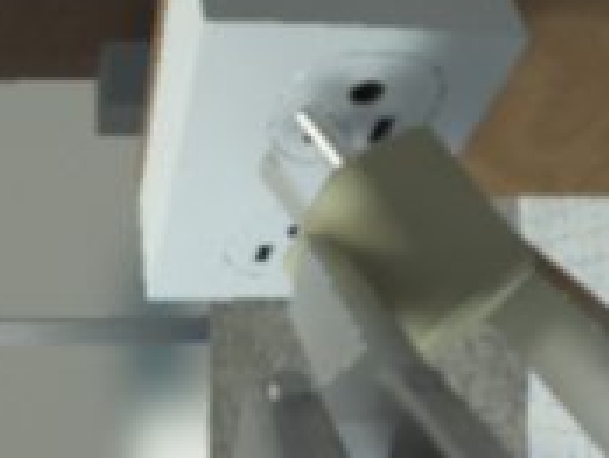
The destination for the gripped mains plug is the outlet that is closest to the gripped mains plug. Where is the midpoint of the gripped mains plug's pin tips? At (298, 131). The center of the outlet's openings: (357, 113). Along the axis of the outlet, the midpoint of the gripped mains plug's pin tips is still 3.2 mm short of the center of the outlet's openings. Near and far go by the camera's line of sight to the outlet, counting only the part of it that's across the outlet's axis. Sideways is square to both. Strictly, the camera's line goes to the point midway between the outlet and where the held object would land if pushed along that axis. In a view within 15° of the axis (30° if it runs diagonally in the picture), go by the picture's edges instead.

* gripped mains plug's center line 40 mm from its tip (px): (437, 315)
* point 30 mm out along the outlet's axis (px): (392, 263)
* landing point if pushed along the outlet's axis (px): (295, 116)
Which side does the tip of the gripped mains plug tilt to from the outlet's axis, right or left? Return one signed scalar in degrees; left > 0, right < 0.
25
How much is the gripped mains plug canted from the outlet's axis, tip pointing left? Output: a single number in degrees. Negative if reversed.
25
